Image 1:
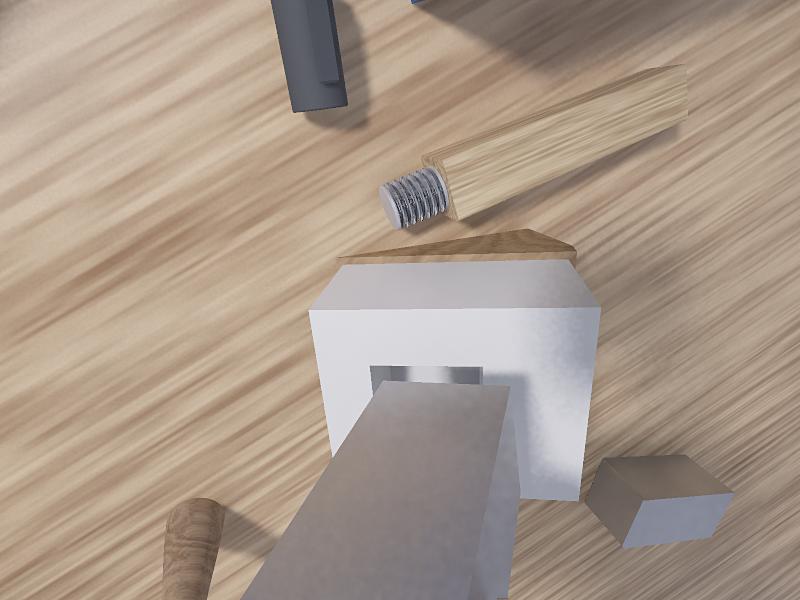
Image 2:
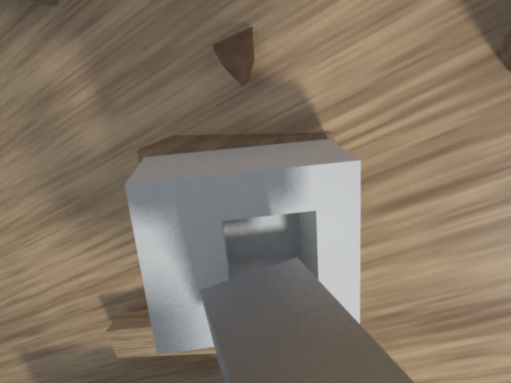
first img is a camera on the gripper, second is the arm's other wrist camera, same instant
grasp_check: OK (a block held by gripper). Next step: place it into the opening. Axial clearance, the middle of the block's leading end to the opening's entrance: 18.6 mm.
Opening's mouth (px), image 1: (427, 412)
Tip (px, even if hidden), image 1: (452, 433)
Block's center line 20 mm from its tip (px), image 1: (430, 498)
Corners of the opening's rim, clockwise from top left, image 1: (369, 365), (483, 366), (482, 457), (379, 453)
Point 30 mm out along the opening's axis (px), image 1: (418, 495)
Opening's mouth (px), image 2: (272, 258)
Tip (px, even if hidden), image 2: (257, 314)
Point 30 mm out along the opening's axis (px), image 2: (288, 310)
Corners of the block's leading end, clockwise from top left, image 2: (202, 289), (293, 259), (306, 335), (223, 367)
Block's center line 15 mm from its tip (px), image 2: (275, 345)
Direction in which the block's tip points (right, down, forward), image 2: [-0.30, -0.27, 0.91]
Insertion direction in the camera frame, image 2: [-0.10, -0.30, 0.95]
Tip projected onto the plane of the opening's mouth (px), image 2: (252, 282)
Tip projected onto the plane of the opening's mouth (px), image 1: (454, 389)
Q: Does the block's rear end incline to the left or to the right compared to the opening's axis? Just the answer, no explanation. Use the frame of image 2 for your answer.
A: Right
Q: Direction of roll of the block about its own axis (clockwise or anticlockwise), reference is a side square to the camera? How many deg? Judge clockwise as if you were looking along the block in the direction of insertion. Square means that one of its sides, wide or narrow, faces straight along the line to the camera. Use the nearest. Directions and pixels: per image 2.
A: 14° clockwise
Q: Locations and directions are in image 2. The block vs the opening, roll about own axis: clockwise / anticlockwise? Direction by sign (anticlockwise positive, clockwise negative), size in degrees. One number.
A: 6
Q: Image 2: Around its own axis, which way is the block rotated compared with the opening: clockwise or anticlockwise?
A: Anticlockwise
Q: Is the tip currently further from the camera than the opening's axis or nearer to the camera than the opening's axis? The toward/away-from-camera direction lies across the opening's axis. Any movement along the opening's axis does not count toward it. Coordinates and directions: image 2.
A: Further
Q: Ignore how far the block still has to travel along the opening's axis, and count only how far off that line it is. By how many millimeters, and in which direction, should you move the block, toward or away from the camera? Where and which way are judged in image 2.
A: 7 mm toward the camera
